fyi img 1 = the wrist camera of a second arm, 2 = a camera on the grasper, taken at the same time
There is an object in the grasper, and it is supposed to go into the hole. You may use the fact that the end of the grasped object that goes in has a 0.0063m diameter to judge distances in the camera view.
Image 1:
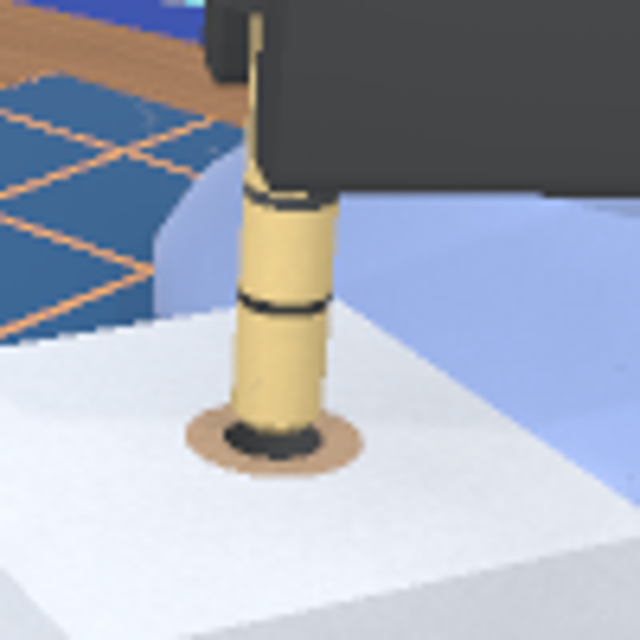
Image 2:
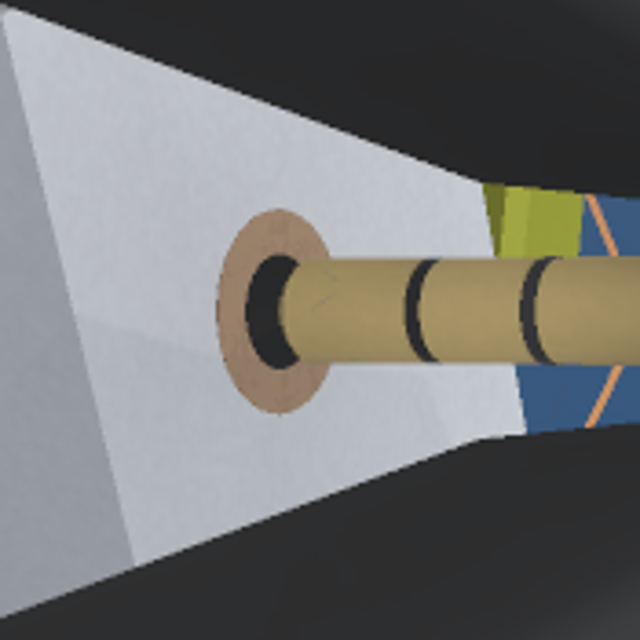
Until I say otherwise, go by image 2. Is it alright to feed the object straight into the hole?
Yes. It's lined up and straight, so push it straight in.
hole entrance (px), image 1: (273, 438)
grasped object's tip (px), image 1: (275, 420)
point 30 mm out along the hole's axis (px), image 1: (303, 14)
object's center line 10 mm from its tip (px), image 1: (285, 286)
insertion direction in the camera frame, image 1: [-0.04, 0.87, 0.50]
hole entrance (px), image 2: (280, 311)
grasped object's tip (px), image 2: (300, 310)
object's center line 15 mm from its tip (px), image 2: (523, 310)
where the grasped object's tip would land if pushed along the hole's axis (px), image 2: (280, 310)
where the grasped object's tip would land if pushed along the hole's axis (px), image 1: (274, 438)
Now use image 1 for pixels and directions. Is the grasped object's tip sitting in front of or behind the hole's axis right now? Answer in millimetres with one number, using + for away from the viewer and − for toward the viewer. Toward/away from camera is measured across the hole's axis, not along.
0.0
